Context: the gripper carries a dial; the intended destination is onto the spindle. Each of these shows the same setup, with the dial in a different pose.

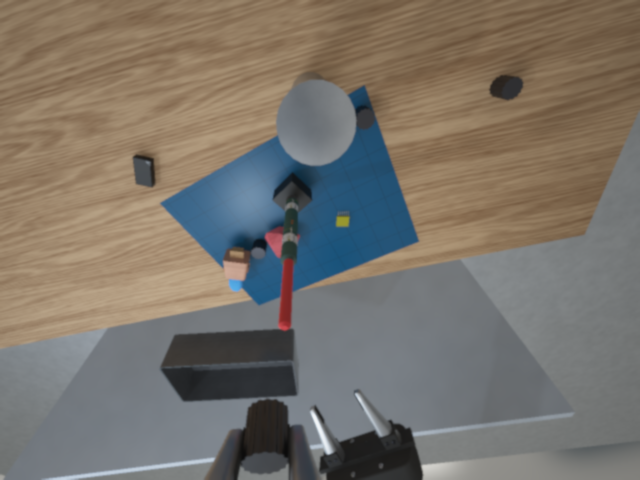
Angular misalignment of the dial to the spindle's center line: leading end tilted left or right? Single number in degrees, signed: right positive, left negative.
-2

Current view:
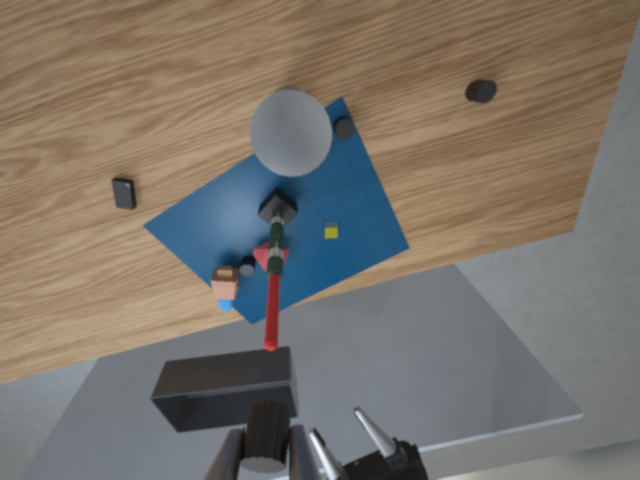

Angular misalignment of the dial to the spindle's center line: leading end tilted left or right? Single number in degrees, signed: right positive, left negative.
7

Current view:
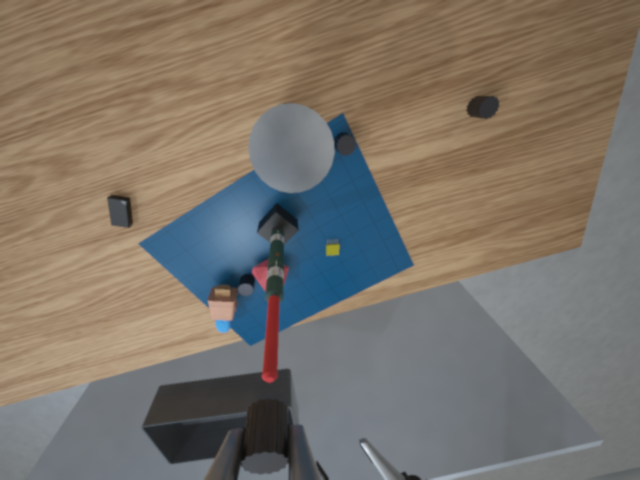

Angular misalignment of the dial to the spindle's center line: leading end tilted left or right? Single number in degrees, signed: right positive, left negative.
0

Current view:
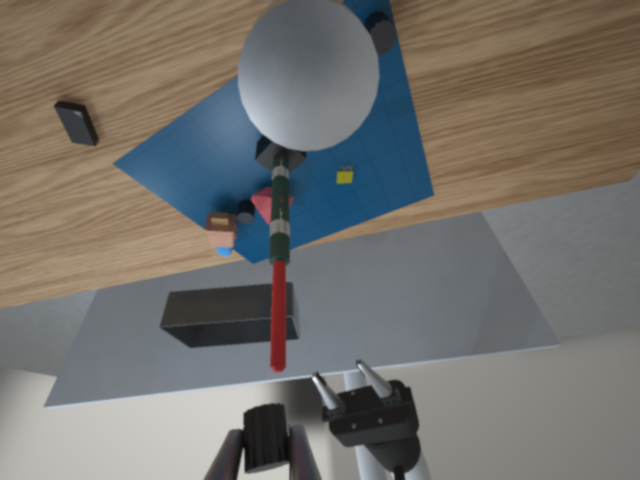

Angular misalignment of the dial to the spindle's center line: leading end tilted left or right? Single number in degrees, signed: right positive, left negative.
-7

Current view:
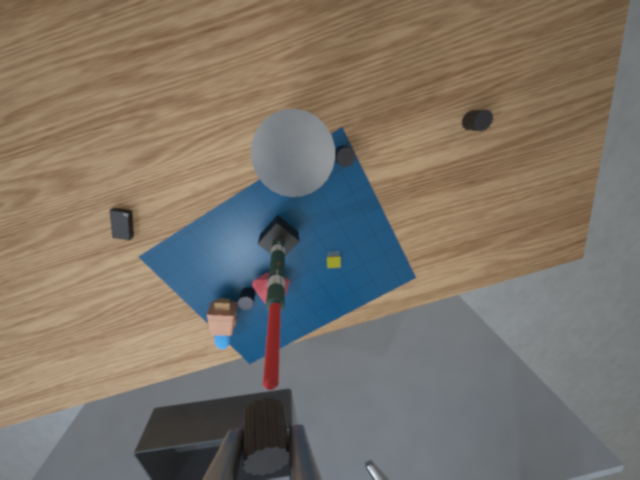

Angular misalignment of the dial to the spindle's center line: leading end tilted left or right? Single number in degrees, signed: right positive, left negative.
-7

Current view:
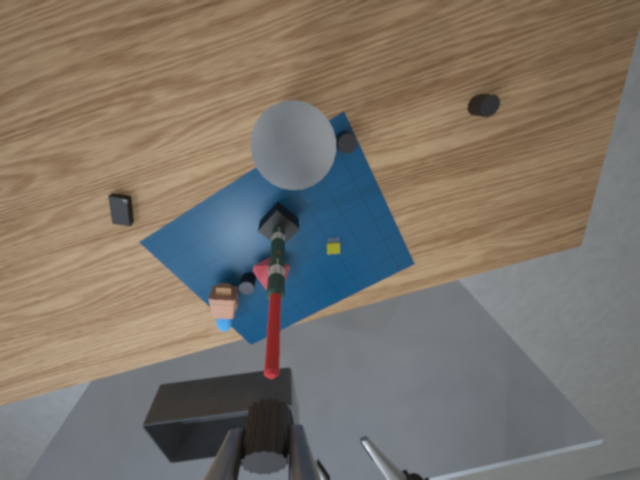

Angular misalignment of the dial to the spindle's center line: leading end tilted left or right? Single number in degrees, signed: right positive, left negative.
2

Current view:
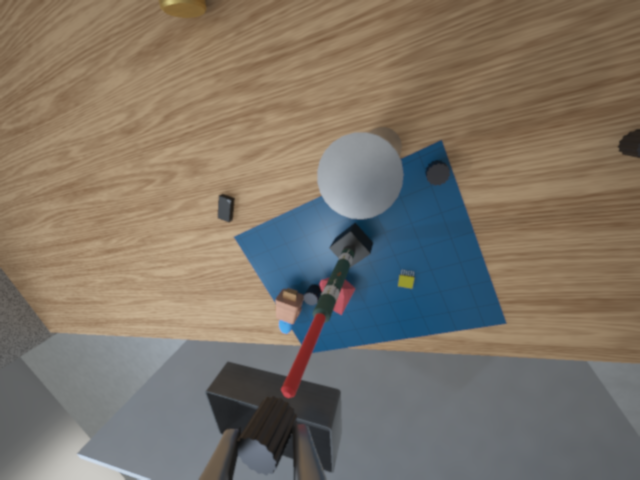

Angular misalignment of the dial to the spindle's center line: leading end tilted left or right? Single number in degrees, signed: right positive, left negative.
5

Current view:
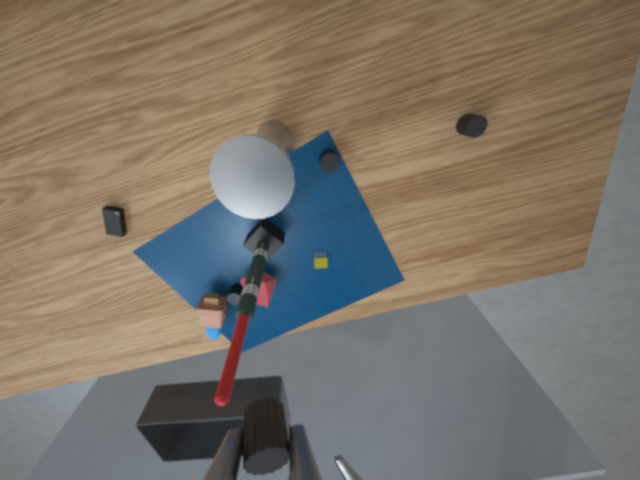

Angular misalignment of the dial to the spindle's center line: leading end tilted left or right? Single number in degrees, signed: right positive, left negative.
-11
